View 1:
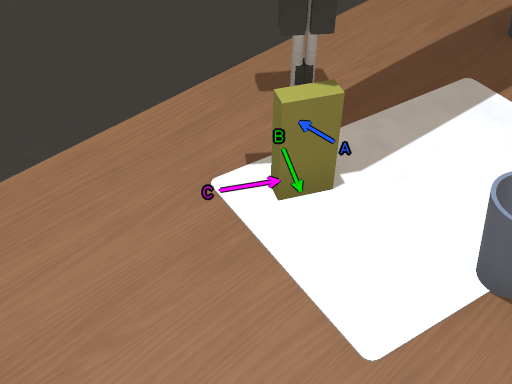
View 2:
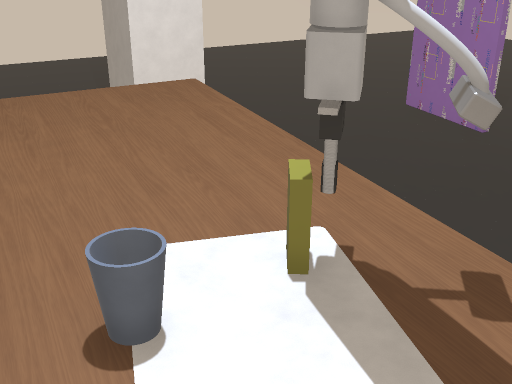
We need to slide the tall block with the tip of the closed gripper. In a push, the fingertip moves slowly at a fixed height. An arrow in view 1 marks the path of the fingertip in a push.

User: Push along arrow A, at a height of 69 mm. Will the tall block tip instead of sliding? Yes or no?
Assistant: Yes

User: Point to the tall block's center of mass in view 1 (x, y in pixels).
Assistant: (305, 142)
